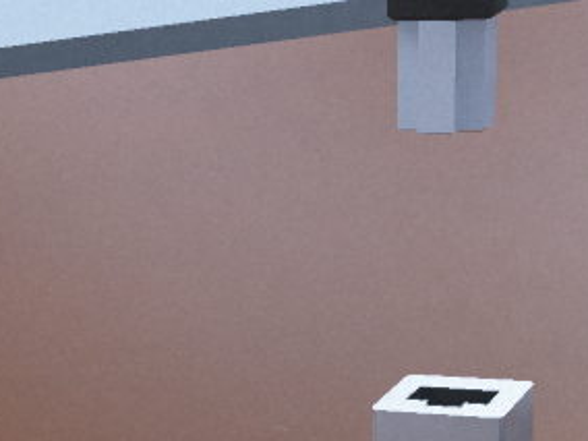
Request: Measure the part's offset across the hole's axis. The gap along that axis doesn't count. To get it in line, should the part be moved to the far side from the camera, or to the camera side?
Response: To the far side from the camera, 2.5 mm.
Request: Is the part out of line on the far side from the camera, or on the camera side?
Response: On the camera side, 2.5 mm.
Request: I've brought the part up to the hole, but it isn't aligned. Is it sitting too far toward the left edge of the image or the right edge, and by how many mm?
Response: The left edge, 0.8 mm
